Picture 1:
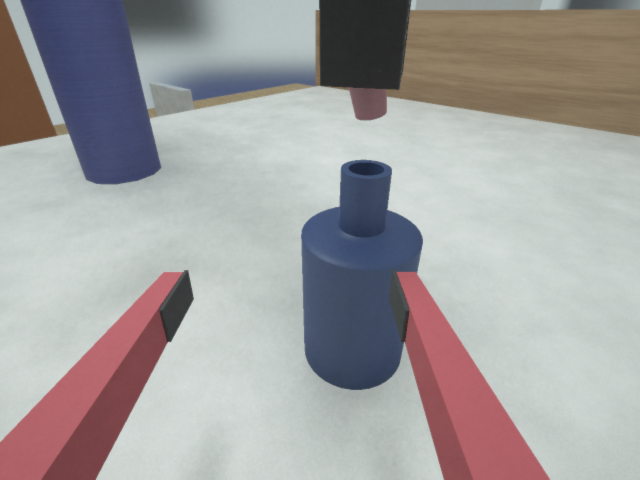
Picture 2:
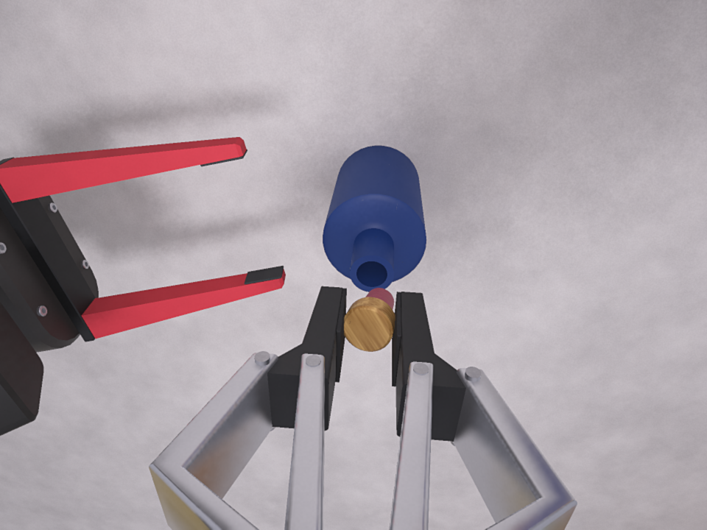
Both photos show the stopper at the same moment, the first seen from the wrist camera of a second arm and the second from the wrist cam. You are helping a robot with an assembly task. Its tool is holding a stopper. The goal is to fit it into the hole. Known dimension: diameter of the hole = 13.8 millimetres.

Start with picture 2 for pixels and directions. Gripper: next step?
Swing the stopper's back end 10° to the right and 11° further from the camera, pivoting on its tip. Move the stopper 0.004 m to the left. Then slide it straight in.
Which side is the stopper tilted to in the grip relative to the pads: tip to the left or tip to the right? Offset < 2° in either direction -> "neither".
right
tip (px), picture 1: (370, 113)
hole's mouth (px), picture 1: (366, 168)
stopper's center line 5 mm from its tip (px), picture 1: (369, 100)
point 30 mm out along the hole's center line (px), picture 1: (372, 85)
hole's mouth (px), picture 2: (371, 274)
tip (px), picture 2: (380, 301)
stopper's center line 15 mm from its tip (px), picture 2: (372, 317)
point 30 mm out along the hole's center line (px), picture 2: (368, 316)
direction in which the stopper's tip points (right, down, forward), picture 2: [0.24, -0.35, 0.90]
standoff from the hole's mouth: 0.020 m
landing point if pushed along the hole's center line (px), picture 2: (381, 274)
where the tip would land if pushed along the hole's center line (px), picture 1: (366, 164)
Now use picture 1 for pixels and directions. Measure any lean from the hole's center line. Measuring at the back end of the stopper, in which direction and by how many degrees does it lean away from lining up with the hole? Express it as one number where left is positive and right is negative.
+11°
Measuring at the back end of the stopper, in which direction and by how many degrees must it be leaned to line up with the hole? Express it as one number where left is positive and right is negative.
-11°
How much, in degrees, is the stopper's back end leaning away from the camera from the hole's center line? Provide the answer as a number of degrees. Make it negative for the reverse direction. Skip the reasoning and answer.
-10
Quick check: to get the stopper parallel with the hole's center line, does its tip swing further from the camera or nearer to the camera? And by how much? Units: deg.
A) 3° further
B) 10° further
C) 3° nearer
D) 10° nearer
D
